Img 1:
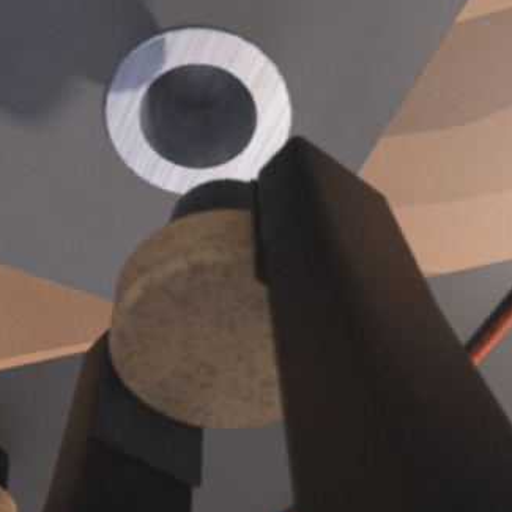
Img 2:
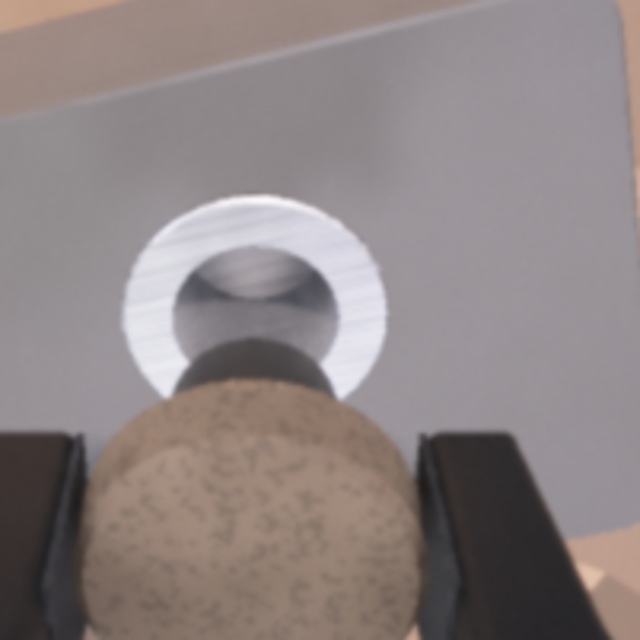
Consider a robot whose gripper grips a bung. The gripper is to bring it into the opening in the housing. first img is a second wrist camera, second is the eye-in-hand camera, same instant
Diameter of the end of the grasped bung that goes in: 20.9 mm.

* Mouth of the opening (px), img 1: (198, 118)
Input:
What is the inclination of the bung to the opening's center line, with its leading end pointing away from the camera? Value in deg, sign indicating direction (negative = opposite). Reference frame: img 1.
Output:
0
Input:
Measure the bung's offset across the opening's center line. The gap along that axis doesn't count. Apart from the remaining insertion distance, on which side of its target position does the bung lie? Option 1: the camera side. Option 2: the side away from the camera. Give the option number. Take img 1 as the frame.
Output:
2
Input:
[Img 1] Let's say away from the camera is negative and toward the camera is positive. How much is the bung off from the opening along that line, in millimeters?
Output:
-3.4 mm
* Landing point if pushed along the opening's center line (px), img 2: (253, 278)
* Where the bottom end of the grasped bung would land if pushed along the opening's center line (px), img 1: (226, 136)
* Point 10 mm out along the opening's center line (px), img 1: (196, 146)
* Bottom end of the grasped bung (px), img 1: (226, 226)
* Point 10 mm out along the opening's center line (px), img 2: (255, 364)
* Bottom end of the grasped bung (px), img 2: (254, 409)
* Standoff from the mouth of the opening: 27.8 mm
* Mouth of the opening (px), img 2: (255, 321)
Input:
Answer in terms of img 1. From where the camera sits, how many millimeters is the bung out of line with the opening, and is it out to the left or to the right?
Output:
5.1 mm, to the right
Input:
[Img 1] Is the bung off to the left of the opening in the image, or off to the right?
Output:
It's off to the right.
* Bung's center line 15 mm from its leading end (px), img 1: (228, 292)
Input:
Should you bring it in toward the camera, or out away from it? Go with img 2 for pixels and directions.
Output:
Out away from it
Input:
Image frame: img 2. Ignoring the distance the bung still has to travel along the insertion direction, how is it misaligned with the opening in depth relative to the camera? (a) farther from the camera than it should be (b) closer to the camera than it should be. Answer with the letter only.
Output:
b
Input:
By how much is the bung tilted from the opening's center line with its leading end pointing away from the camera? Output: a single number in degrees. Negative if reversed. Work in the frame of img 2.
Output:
1
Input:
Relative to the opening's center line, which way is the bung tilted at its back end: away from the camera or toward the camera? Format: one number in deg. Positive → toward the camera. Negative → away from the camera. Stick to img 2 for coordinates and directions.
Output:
1
